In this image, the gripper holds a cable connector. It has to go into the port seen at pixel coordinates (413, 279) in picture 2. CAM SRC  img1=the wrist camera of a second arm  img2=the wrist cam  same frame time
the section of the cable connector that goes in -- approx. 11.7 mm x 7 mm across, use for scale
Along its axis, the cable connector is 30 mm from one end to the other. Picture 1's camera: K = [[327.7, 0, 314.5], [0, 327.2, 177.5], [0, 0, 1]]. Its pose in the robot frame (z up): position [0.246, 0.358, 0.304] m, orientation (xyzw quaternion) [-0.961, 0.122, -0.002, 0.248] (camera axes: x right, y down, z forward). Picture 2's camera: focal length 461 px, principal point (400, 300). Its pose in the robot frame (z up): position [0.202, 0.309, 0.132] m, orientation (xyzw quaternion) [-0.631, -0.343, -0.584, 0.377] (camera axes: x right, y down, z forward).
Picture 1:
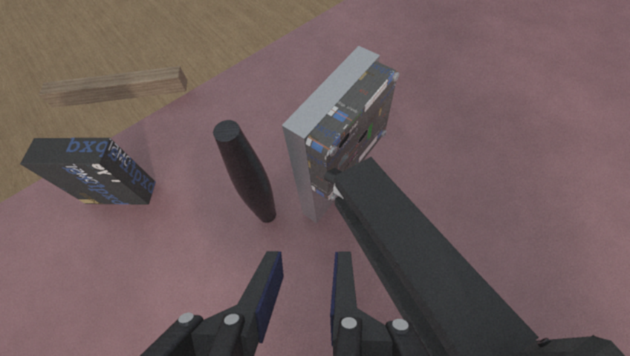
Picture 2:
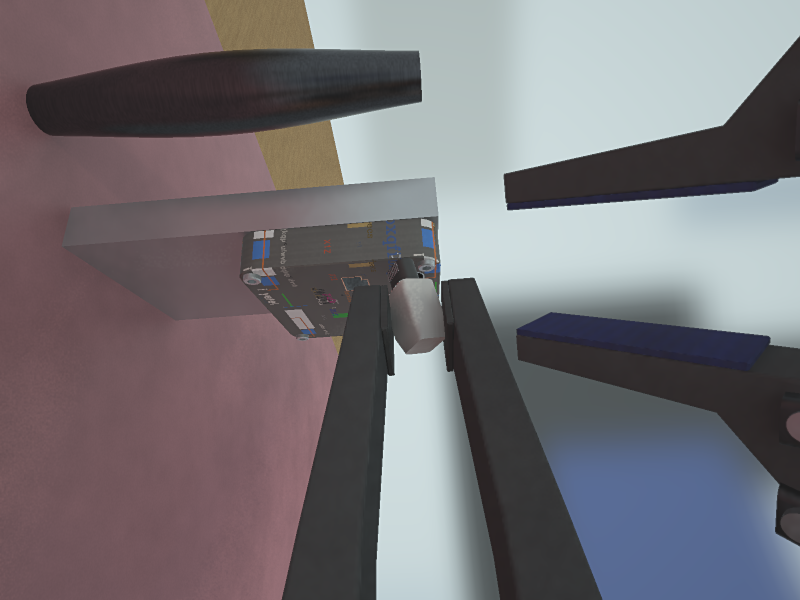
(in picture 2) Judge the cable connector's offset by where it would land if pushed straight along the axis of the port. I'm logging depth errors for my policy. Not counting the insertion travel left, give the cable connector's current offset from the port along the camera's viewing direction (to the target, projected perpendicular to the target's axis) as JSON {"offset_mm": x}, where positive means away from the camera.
{"offset_mm": -22.8}
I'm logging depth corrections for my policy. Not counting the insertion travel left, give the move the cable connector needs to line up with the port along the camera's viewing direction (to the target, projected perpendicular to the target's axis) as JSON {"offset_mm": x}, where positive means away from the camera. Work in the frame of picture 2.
{"offset_mm": 22.8}
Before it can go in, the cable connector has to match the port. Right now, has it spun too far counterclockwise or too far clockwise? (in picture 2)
clockwise
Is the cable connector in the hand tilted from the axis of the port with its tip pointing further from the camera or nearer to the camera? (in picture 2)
further
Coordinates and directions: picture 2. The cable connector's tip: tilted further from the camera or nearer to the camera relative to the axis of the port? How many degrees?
further, 3°
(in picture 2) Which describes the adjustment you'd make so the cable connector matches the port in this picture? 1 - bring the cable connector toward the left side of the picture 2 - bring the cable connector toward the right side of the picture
2
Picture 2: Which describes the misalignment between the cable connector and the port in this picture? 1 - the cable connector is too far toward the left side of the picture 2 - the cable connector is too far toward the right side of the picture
1
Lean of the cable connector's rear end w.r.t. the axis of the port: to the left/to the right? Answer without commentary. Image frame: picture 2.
right
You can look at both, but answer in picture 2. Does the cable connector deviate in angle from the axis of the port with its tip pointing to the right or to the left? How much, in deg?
left, 13°
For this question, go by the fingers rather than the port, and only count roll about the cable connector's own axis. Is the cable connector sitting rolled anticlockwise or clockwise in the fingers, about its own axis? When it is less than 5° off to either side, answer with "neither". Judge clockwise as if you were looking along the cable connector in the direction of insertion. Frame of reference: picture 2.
clockwise
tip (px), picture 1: (329, 173)
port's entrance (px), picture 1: (344, 140)
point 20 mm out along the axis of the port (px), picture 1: (371, 155)
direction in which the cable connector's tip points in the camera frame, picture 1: [-0.73, -0.43, 0.53]
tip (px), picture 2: (399, 266)
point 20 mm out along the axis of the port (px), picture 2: (416, 327)
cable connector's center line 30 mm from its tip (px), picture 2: (425, 345)
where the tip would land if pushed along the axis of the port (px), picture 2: (398, 253)
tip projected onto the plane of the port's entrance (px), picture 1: (322, 169)
